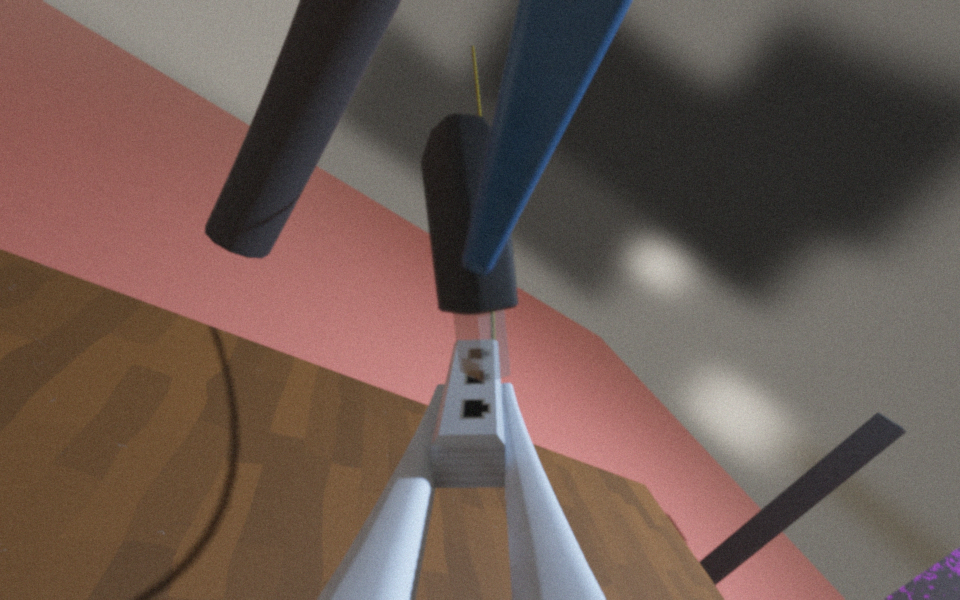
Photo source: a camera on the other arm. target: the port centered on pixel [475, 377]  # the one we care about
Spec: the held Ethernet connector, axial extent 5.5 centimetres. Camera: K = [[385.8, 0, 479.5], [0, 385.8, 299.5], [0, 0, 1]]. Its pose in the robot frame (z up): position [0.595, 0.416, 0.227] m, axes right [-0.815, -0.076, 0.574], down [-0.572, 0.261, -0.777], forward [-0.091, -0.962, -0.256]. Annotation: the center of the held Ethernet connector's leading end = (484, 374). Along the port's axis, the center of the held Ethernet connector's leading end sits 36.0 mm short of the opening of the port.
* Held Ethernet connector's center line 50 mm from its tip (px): (459, 146)
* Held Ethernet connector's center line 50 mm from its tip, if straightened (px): (478, 136)
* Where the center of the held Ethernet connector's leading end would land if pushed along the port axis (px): (487, 505)
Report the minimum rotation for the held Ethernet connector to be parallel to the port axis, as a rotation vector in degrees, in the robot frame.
[-7, -5, 5]
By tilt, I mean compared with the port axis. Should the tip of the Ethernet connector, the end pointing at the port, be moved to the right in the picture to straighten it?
No
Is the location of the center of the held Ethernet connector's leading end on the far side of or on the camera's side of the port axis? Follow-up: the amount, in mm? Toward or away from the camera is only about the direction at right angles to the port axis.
Camera's side, 71 mm
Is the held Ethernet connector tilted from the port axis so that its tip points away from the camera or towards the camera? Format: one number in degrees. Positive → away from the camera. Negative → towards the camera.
-9.4
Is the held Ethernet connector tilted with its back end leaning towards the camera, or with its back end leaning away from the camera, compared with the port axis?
Away
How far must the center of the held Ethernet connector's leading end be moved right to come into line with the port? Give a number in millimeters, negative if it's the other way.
-3
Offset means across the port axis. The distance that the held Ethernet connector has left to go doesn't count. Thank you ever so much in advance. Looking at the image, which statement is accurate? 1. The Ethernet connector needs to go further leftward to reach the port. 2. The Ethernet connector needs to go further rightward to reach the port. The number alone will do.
1
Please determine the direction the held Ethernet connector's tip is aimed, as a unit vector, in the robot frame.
[-0.66, 0.15, -0.73]
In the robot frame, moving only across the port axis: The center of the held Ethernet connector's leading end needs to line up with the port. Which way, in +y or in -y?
-y
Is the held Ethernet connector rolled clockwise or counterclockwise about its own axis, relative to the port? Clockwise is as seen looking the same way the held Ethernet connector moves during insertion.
Counterclockwise
